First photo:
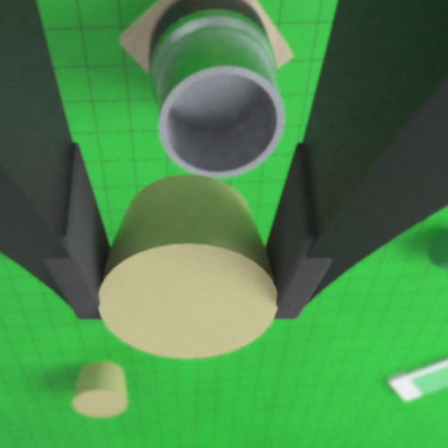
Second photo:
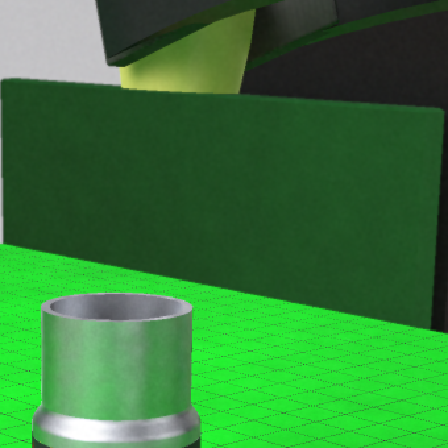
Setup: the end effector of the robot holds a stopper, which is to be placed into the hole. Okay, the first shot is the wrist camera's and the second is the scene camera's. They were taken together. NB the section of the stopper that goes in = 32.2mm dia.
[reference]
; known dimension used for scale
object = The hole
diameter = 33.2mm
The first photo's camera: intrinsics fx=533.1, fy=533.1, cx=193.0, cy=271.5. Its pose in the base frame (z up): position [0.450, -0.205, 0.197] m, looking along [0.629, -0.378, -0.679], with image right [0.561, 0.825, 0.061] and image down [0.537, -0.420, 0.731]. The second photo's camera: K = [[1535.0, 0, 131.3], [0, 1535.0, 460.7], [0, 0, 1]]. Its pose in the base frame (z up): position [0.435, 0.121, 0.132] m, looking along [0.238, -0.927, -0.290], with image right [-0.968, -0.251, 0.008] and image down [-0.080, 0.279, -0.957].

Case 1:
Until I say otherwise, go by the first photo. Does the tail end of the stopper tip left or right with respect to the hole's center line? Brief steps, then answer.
Leading end at (187, 226)
20 mm back along its center line: (188, 295)
If it were straight, that would be at (193, 295)
The difference has a component of 5.4 px left
At about 5.12 px/mm, that's 5.4 / 5.12 = 1.1 mm
Its tail end leans asin(1.1 / 20) = 3° that way, so its leading end points right
Answer: Left
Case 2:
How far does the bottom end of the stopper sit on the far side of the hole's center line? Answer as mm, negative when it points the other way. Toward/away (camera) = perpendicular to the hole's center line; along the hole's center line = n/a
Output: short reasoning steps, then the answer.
The first photo: leading end at (187, 226), hole at (221, 126)
The second photo: leading end at (180, 90), hole at (116, 306)
Let g be the gap along the axis, d the offset away from the first photo's camera, and s the offset to the right in the first photo
s ≈ -11.8 mm
In the first photo it looks 19.4 mm out along the axis: 0.54 g + 0.84 d + 0.06 s = 19.4
In the second photo it looks 51.5 mm out along the axis: 0.98 g + 0.13 d - 0.14 s = 51.5
Solving: g = 52.1 mm, d = -9.6 mm
Answer: -9.6
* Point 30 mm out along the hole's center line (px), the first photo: (233, 189)
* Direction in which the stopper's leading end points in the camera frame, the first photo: [-0.01, -0.73, 0.68]
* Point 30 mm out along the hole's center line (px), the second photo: (117, 184)
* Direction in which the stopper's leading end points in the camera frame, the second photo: [-0.05, 0.97, 0.26]
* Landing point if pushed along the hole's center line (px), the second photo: (176, 304)
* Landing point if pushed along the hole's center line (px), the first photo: (178, 104)
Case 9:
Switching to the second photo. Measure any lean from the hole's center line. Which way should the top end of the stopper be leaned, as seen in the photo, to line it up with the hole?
Left
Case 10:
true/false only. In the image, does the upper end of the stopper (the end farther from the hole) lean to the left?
false
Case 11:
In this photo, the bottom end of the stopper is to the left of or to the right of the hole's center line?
Right
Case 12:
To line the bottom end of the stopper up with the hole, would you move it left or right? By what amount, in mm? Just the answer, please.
Left, 14.8 mm
